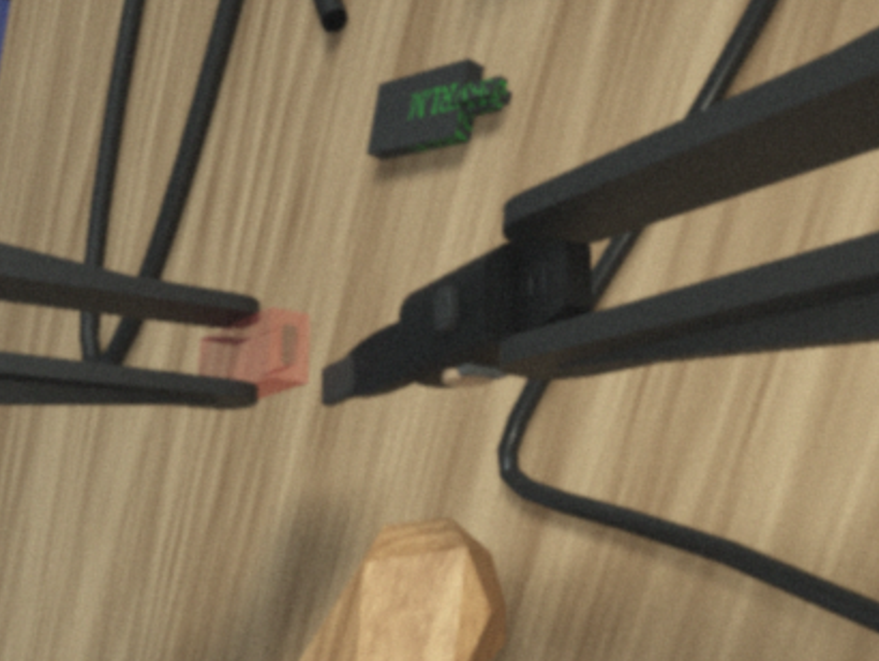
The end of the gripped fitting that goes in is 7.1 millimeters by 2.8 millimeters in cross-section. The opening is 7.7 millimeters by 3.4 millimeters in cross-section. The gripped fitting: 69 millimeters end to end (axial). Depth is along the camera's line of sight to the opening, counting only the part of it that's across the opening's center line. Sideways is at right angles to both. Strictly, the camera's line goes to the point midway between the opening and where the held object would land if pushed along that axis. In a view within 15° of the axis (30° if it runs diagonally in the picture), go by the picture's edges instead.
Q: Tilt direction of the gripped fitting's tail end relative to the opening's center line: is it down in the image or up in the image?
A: Up
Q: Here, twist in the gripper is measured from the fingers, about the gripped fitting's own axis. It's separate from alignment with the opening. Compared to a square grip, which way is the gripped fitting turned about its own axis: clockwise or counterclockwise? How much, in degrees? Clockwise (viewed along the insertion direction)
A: 0°
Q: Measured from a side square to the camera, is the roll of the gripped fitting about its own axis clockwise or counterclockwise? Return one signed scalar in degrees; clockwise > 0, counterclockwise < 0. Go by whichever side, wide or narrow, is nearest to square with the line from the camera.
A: +26
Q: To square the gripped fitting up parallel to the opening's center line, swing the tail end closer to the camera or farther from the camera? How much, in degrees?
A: 7° farther
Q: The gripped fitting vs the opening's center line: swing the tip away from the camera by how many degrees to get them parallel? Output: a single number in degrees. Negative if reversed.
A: -7
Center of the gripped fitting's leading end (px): (328, 387)
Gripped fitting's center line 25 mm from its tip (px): (398, 355)
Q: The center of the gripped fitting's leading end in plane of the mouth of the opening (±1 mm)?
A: No
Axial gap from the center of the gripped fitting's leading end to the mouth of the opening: 11.8 mm
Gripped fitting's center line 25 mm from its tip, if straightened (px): (415, 359)
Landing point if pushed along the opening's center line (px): (292, 398)
